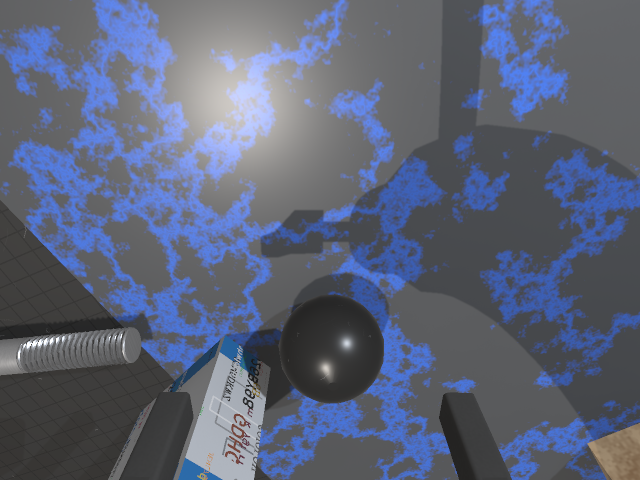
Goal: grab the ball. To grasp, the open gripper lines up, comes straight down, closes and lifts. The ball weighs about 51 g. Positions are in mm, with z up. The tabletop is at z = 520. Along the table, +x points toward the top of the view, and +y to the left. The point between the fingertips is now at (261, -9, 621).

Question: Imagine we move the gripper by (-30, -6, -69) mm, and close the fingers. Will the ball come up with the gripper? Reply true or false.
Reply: true

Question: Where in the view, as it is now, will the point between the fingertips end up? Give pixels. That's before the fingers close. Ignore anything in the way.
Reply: (330, 340)

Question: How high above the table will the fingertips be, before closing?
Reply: 32 mm
